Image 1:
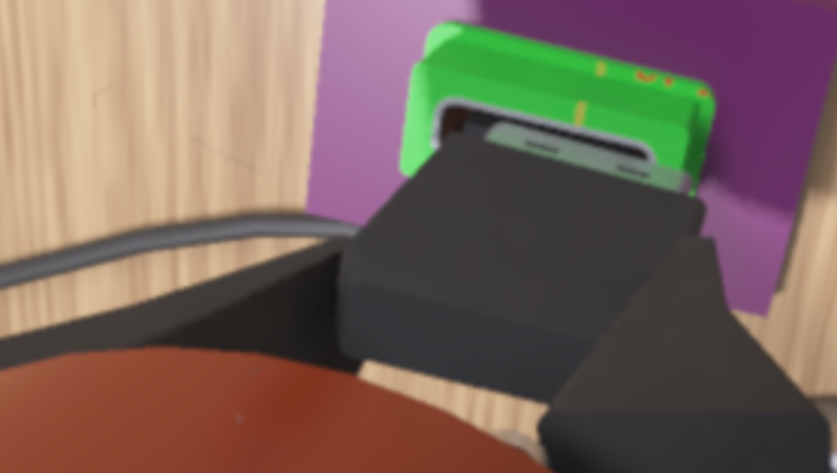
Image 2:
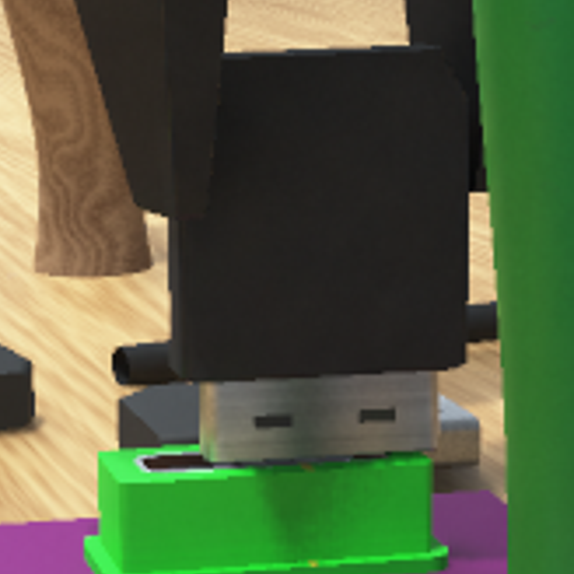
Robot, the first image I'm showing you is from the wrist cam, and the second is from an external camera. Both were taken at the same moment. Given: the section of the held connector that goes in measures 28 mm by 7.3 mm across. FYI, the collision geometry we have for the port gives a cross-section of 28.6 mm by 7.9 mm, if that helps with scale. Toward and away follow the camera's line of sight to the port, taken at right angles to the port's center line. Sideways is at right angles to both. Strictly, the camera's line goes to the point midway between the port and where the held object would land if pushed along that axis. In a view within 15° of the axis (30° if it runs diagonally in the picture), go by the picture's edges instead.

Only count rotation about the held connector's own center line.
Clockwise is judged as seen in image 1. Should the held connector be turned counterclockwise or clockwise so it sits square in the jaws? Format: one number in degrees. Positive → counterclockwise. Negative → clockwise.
16.8
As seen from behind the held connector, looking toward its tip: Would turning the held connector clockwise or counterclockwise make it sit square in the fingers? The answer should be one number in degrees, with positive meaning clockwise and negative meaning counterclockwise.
-16.8
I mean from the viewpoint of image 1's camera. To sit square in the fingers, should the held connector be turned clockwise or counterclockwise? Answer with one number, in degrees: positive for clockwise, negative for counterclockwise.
-16.8
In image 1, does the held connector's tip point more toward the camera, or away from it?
away
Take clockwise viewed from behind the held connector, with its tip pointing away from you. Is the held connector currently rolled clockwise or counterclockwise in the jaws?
clockwise
